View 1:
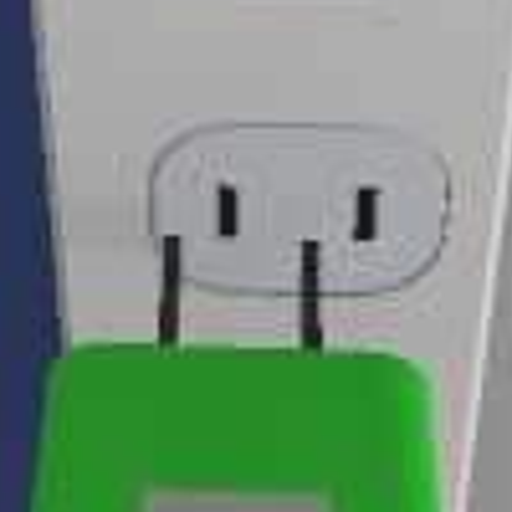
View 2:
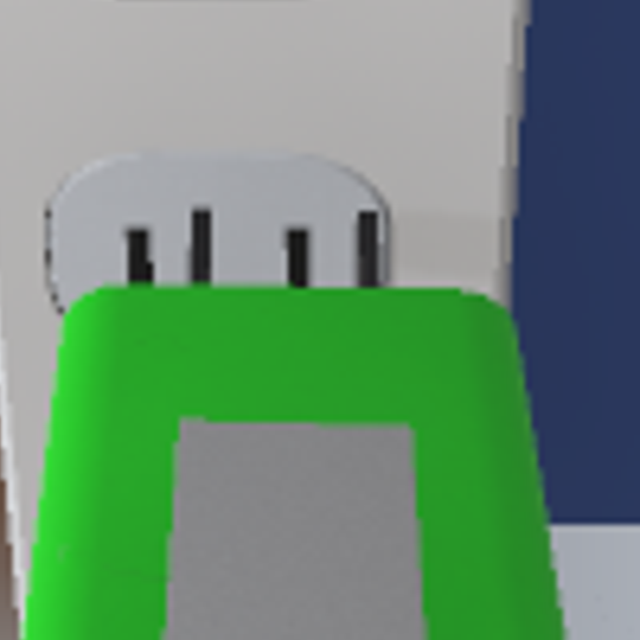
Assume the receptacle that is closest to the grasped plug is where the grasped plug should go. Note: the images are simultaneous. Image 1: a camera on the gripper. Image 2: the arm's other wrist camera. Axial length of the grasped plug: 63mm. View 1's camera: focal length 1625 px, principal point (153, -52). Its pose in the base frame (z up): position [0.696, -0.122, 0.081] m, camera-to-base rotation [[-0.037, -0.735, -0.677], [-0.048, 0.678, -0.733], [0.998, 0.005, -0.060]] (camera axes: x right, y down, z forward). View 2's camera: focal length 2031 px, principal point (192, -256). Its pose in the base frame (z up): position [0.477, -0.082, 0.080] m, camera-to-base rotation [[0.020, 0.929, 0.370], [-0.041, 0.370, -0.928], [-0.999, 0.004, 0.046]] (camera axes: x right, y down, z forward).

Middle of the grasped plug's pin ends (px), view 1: (241, 257)
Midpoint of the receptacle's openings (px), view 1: (297, 213)
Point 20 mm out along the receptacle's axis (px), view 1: (301, 384)
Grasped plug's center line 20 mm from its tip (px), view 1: (237, 442)
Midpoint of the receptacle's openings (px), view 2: (219, 259)
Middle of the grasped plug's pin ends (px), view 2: (283, 240)
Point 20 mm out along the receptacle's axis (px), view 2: (211, 458)
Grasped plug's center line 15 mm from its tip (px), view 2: (285, 377)
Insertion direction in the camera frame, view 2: [0.04, -0.49, 0.87]
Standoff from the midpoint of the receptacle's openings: 1.9 mm
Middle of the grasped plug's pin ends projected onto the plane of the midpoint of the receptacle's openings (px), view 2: (283, 222)
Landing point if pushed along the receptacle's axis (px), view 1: (241, 242)
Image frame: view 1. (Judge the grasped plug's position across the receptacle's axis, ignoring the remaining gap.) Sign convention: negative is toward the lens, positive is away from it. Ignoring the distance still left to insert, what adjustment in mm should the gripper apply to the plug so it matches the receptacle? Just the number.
-3.9
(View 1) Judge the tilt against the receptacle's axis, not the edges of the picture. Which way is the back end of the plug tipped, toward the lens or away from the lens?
Away from the lens
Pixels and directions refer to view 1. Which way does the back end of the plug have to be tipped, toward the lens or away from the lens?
Toward the lens
